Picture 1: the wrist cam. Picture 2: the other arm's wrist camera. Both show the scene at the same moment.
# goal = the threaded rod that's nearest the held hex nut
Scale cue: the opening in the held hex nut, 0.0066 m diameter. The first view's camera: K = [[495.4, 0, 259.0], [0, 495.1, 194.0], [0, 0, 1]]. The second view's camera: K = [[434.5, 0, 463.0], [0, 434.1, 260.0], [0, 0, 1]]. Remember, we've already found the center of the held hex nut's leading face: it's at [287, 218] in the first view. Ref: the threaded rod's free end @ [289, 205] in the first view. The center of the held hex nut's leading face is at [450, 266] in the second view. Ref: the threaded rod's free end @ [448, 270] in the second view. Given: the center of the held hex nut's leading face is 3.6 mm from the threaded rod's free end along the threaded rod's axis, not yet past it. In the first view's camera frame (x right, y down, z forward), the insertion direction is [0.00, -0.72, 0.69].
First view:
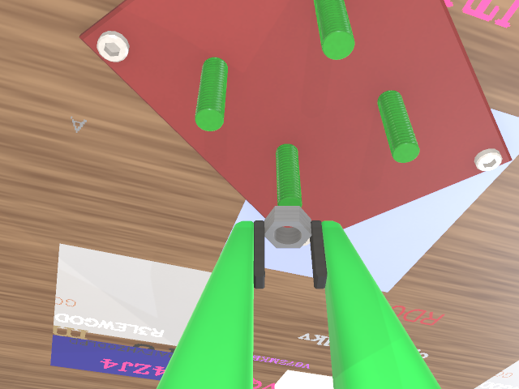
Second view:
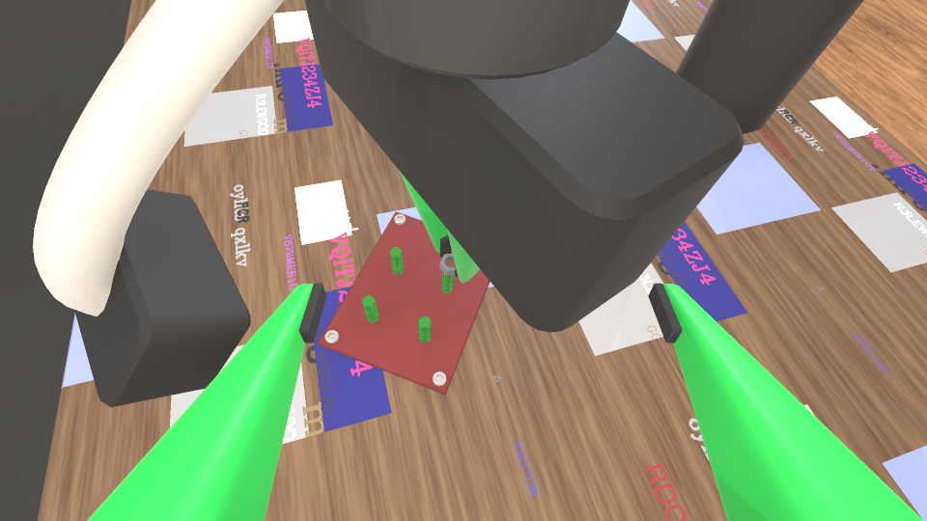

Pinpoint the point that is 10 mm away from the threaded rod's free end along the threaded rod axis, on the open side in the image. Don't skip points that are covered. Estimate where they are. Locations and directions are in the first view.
[291, 238]
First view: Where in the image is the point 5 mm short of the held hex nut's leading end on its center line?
[287, 235]
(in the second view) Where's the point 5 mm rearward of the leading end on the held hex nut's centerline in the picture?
[451, 262]
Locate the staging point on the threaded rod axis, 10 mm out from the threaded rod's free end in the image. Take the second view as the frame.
[449, 259]
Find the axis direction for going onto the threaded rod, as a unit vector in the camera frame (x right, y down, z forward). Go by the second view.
[-0.06, 0.53, 0.84]
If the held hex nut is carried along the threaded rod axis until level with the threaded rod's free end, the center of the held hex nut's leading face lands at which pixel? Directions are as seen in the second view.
[450, 270]
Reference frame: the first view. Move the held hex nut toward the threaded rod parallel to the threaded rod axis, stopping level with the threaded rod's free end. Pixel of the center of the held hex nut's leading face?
[287, 207]
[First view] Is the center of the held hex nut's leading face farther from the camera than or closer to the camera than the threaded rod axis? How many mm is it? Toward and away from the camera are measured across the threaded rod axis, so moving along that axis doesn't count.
Farther, 0.5 mm
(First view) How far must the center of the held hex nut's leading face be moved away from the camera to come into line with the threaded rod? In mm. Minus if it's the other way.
-0.5
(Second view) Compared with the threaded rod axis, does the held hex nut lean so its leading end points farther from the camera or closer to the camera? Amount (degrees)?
Farther, 2.7 degrees
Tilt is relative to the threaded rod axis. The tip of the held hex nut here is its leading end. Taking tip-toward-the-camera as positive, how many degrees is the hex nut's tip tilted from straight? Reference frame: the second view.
-2.7 degrees
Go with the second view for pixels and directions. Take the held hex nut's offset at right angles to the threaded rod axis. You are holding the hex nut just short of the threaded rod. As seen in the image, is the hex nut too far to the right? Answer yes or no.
Yes
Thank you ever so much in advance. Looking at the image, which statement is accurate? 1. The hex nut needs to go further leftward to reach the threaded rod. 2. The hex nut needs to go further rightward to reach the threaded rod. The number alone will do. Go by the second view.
1
